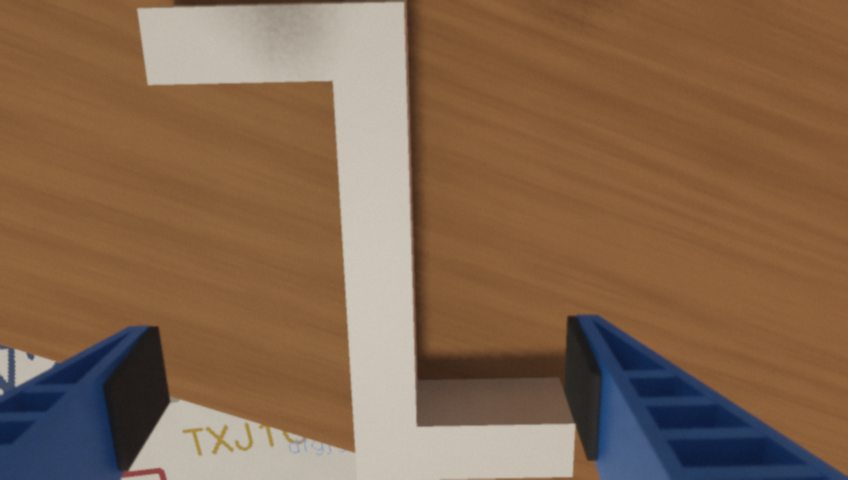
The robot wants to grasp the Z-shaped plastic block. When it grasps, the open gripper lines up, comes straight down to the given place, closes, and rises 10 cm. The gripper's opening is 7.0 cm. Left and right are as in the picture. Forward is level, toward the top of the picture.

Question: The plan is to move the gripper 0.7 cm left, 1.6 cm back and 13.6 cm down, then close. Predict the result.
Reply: It's held firmly, and lifts cleanly.

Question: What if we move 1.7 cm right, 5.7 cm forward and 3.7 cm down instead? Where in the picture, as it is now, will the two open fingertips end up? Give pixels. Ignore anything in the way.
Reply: (281, 16) and (636, 5)

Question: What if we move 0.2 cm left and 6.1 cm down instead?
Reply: (235, 248) and (512, 240)

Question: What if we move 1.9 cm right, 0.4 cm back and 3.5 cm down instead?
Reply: (306, 305) and (623, 297)

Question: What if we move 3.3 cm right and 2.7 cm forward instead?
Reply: (348, 216) and (778, 205)
